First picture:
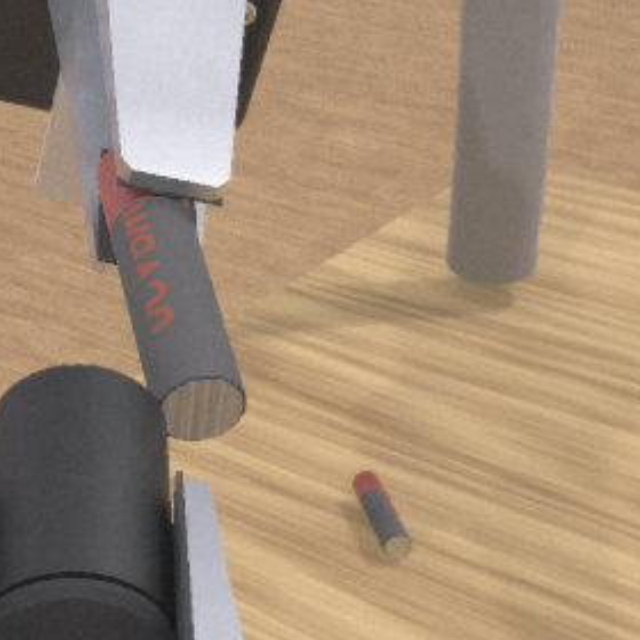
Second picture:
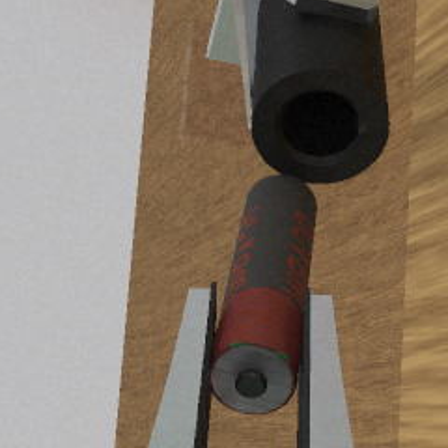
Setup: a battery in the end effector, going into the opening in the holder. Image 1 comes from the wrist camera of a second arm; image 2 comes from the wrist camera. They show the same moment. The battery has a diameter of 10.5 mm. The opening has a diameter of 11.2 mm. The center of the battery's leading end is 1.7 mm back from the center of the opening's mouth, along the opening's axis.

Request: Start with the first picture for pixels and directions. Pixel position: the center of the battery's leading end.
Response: [201, 411]
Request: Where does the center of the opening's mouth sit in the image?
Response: [78, 434]
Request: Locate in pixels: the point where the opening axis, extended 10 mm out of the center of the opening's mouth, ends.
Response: [79, 377]
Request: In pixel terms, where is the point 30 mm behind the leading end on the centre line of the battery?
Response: [154, 238]
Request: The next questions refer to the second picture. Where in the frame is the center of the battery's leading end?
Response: [281, 205]
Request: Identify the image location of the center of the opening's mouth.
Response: [320, 128]
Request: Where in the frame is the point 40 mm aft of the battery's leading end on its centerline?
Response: [255, 360]
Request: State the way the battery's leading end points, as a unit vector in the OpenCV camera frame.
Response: [0.07, -0.46, 0.89]
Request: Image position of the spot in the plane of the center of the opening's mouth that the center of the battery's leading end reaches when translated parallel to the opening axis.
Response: [281, 198]
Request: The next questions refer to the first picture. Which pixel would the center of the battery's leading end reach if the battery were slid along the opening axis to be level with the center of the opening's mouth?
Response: [202, 420]
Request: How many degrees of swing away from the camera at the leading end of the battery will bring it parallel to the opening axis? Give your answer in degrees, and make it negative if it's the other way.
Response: -7
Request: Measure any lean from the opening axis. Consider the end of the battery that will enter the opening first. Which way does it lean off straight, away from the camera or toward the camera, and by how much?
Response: Away from the camera, 7°
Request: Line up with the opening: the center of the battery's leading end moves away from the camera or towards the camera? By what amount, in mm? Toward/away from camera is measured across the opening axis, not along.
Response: away, 1.4 mm
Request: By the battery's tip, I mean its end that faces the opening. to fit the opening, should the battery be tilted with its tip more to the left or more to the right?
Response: left
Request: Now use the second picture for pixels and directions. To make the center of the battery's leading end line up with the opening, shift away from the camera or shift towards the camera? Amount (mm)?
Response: towards, 12.5 mm
